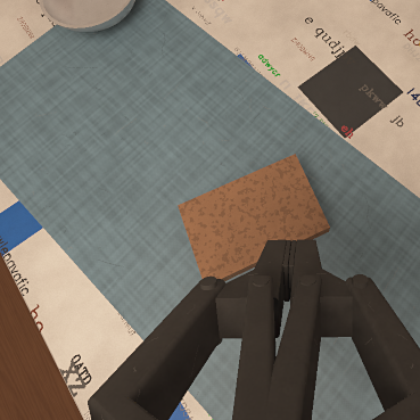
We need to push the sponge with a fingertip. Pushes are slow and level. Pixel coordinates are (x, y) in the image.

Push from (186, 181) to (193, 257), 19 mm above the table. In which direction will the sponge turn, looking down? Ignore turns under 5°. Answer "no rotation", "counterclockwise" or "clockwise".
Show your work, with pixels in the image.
In the image, it goes mostly down.
The center of mass is at (255, 218).
The push's line passes left of the center of mass.
Pushing down, left of the center of mass, turns it counterclockwise.
Answer: counterclockwise
